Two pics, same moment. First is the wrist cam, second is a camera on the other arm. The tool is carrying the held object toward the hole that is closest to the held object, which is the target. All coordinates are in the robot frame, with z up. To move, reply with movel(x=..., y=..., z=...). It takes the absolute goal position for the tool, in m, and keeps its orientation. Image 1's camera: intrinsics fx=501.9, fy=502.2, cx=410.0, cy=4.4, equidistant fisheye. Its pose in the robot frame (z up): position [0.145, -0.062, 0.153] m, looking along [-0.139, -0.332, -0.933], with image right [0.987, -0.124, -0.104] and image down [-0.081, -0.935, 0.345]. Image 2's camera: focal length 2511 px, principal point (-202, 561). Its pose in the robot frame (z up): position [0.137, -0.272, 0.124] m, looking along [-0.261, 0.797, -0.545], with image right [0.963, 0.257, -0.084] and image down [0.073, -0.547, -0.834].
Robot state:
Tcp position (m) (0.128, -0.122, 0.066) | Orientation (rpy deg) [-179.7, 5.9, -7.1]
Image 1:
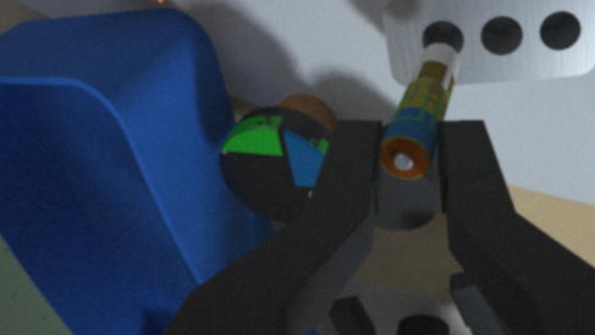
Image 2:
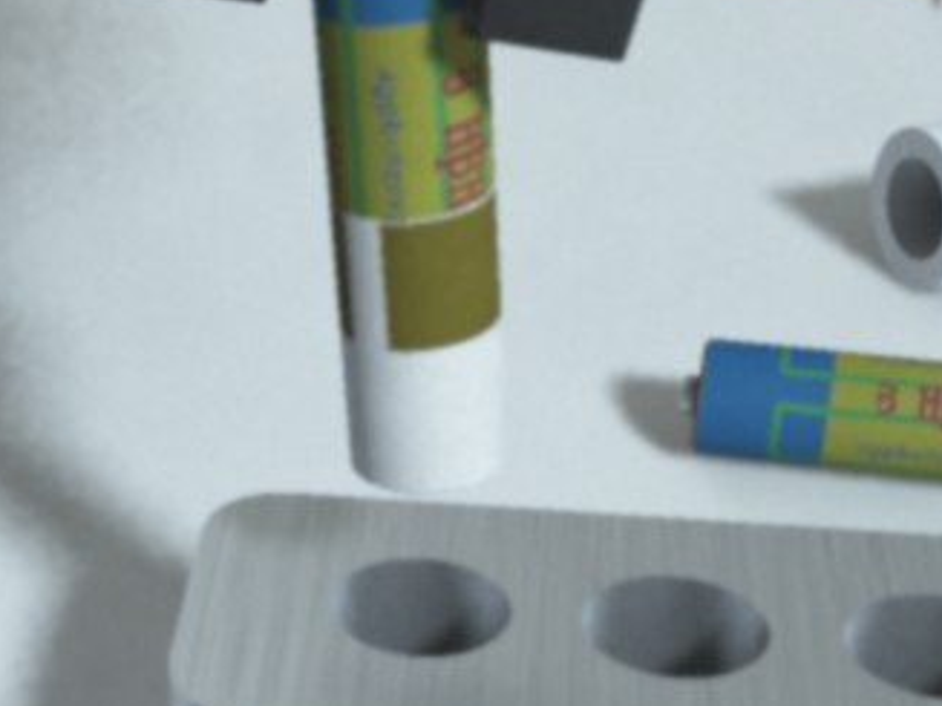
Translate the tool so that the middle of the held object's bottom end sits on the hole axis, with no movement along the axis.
movel(x=0.128, y=-0.122, z=0.066)

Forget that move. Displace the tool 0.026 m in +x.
movel(x=0.154, y=-0.122, z=0.066)
